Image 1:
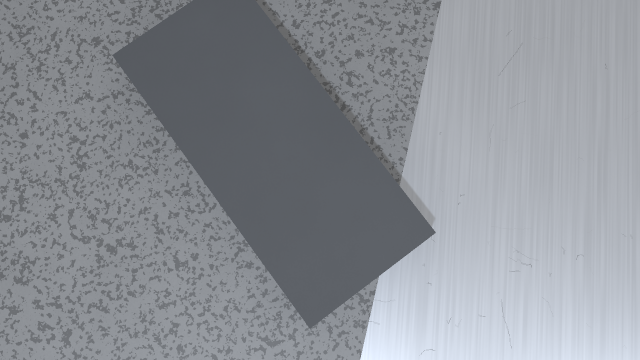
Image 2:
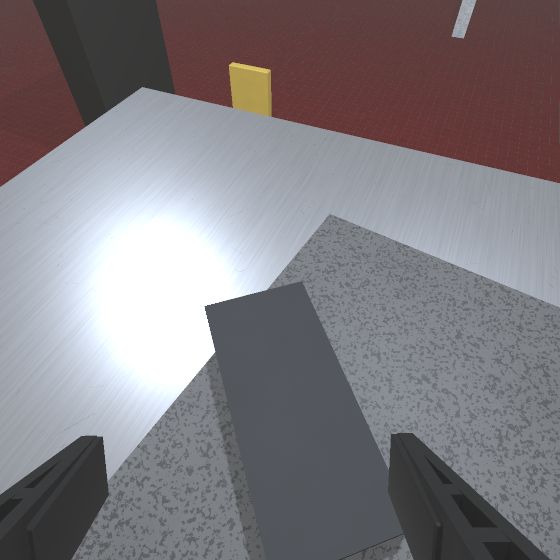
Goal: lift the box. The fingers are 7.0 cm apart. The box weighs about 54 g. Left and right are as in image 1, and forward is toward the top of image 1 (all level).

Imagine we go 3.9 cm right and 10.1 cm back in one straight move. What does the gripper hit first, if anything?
Nothing
